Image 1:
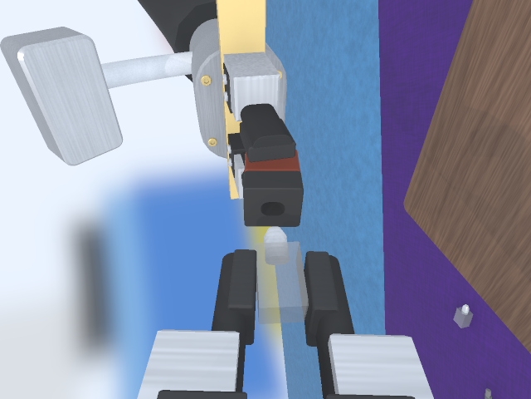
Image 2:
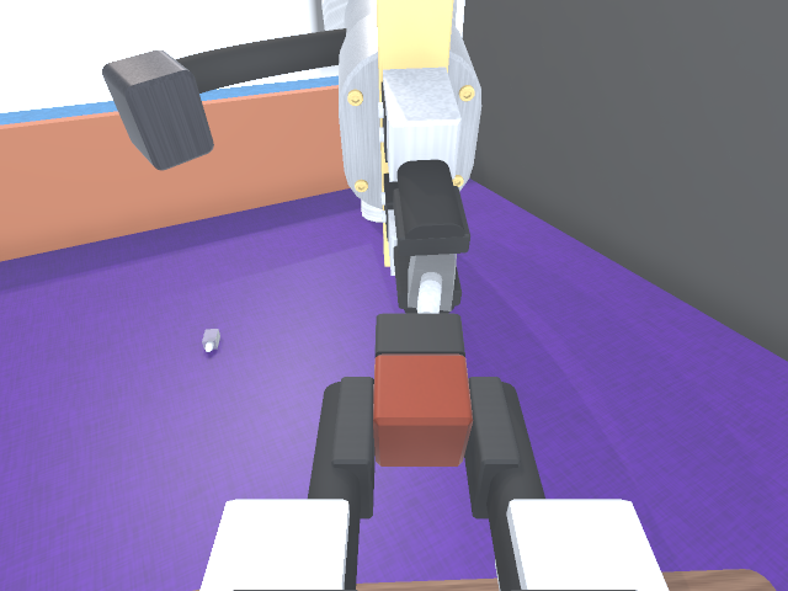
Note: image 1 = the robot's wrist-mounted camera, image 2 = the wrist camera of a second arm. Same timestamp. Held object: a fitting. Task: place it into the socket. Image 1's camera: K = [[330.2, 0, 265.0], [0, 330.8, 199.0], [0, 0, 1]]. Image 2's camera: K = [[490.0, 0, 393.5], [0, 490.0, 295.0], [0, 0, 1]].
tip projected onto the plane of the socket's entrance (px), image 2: [428, 341]
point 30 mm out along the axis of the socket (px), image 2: [413, 250]
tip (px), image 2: [427, 317]
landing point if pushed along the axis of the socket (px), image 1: [273, 214]

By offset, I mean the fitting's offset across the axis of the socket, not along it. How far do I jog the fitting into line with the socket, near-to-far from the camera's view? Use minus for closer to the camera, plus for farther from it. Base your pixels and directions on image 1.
-2.6 mm

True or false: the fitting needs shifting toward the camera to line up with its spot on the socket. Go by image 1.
True
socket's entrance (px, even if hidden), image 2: [417, 340]
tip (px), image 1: [274, 229]
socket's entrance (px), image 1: [272, 209]
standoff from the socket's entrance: 7.2 mm
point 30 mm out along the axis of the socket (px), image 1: [275, 281]

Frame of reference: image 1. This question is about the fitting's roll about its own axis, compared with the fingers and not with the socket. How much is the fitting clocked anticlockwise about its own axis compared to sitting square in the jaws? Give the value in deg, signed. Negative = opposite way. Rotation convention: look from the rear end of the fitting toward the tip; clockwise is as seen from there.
-0.5

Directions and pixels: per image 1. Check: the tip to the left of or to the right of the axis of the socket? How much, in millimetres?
0.2 mm right

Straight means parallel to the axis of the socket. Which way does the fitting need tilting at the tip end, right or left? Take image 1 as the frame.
Right

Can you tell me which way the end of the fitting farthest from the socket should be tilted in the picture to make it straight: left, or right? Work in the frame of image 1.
Left
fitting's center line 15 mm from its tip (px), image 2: [432, 275]

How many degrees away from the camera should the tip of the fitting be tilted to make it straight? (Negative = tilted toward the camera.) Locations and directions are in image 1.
8.3°

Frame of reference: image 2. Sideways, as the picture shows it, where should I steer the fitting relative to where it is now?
Further left

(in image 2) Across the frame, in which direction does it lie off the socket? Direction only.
right
